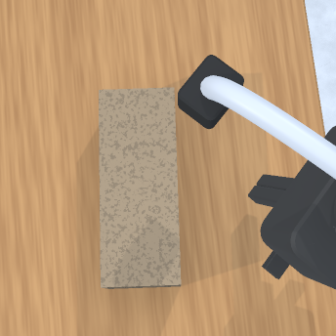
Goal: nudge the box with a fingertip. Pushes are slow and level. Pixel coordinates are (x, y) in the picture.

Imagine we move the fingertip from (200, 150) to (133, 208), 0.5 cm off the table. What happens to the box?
It slides along with almost no turn.
